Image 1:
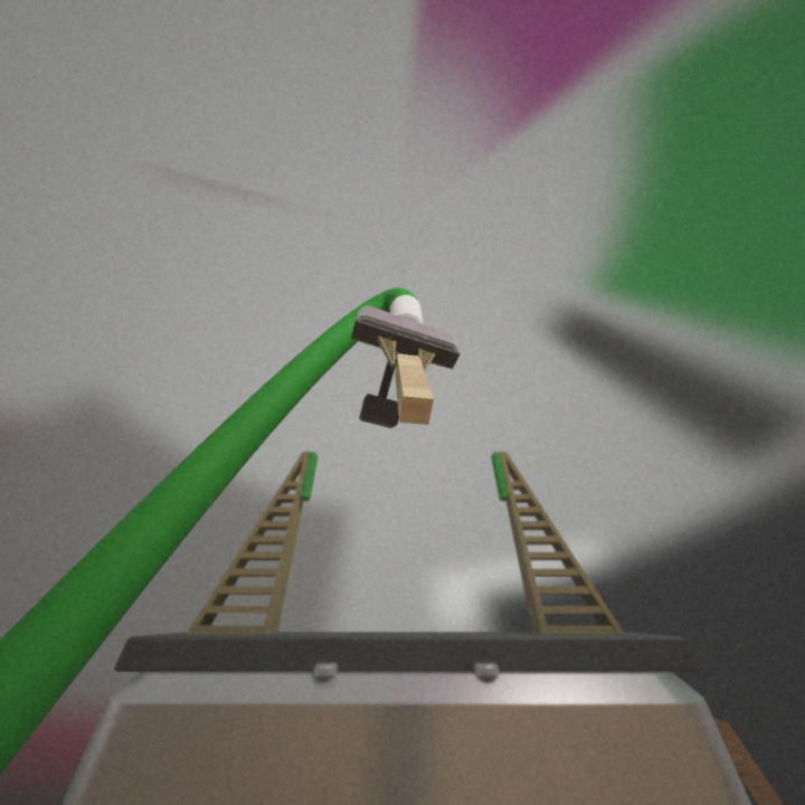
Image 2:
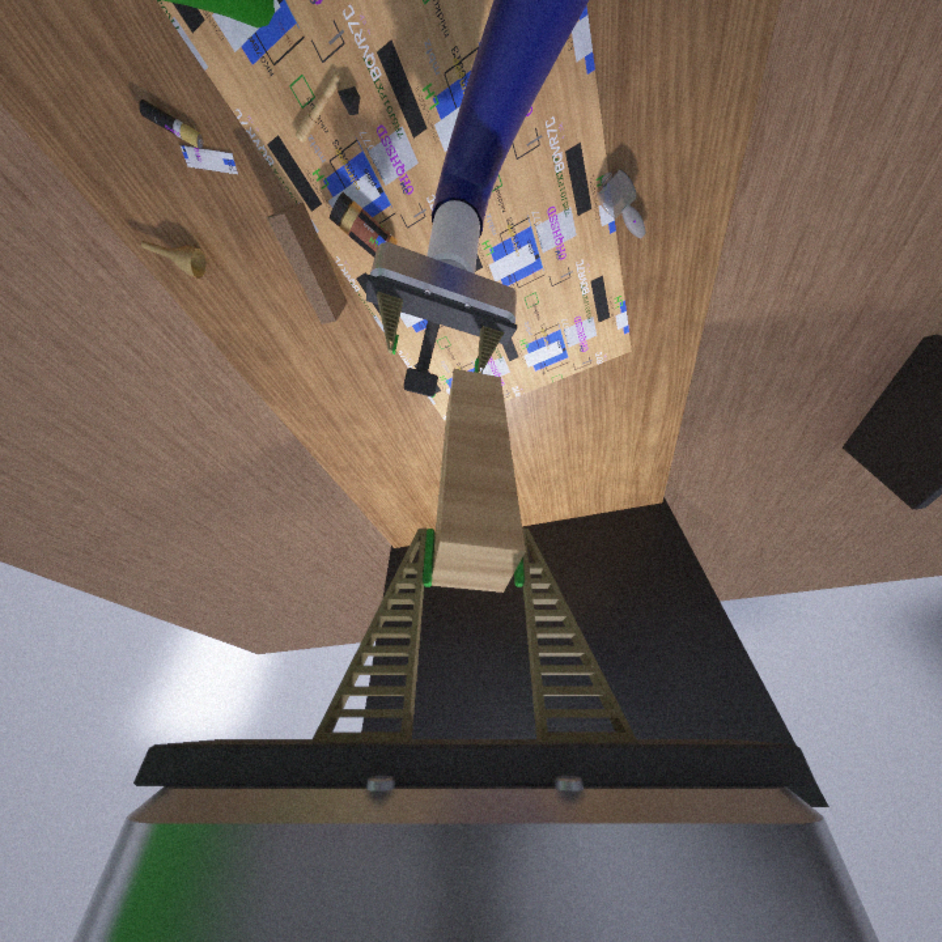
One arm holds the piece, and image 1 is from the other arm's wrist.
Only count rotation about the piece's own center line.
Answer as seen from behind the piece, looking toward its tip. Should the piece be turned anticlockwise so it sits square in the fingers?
yes
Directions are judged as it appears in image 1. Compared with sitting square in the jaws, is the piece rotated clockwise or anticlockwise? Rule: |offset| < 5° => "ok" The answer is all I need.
anticlockwise
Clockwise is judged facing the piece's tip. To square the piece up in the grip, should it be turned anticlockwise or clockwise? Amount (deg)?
clockwise, 11.2°
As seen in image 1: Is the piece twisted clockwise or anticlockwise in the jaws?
anticlockwise
